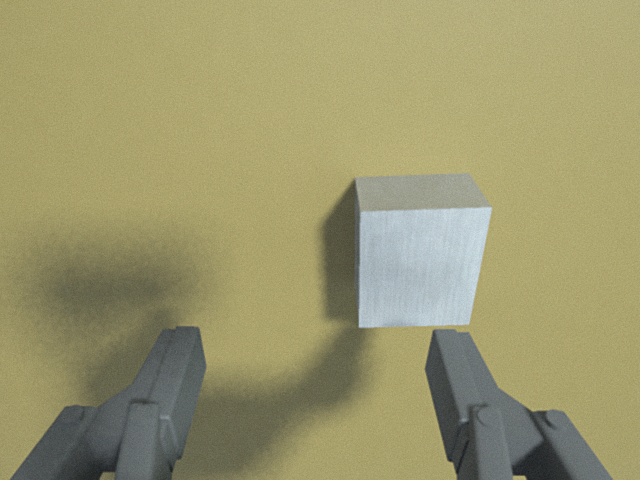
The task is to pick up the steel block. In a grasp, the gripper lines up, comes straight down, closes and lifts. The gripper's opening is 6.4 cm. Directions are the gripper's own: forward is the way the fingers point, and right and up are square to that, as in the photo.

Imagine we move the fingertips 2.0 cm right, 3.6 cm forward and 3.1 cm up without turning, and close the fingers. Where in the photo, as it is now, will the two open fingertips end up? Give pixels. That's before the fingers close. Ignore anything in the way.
(278, 191) and (481, 193)

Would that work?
Yes

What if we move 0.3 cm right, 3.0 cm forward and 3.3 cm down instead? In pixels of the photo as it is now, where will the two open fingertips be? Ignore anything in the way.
(241, 349) and (408, 350)

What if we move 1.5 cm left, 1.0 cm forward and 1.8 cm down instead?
(171, 362) and (368, 364)

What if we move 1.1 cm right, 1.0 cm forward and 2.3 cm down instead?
(252, 373) and (445, 375)

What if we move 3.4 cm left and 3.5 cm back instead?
(14, 465) and (307, 468)

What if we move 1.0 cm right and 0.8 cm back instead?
(233, 369) and (469, 372)

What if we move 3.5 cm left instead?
(81, 345) and (306, 348)

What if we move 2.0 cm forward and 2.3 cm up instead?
(208, 241) and (425, 243)
